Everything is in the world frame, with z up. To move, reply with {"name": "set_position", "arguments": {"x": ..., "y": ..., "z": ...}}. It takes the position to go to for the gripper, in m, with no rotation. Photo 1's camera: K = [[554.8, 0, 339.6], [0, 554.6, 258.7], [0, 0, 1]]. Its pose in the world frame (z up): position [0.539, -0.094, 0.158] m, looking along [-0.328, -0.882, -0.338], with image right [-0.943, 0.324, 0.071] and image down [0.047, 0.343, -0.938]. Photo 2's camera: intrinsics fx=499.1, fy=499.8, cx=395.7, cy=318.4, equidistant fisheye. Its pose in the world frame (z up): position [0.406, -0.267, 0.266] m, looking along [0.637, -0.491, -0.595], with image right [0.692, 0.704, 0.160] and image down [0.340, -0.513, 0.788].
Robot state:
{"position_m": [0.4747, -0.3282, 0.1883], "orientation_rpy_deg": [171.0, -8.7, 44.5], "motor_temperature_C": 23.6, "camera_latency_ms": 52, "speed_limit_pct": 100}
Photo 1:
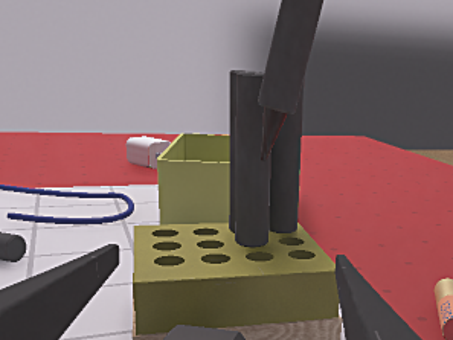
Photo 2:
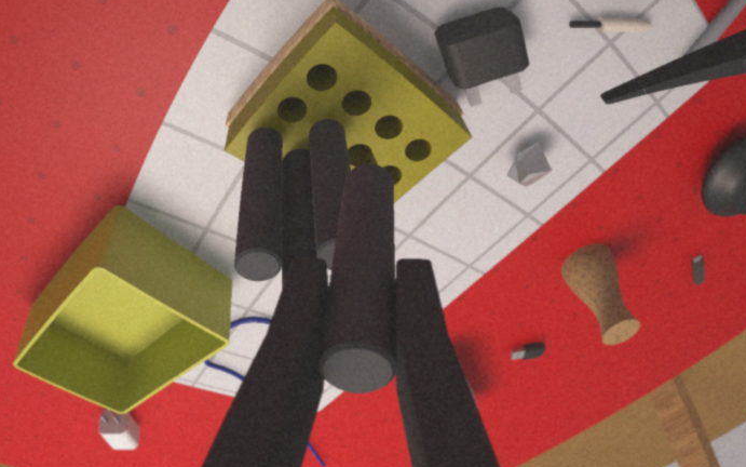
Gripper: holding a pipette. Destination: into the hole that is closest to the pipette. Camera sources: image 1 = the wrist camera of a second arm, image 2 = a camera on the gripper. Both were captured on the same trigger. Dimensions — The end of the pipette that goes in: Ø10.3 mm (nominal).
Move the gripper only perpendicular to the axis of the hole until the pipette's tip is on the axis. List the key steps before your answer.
Now at [0.4747, -0.3282, 0.1883]
Move by [0.0002, -0.0015, 0.0000]
x: 0.4747 + 0.0002 = 0.4749
y: -0.3282 - 0.0015 = -0.3297
z: 0.1883 + 0.0000 = 0.1883
=> {"name": "set_position", "arguments": {"x": 0.4749, "y": -0.3297, "z": 0.1883}}
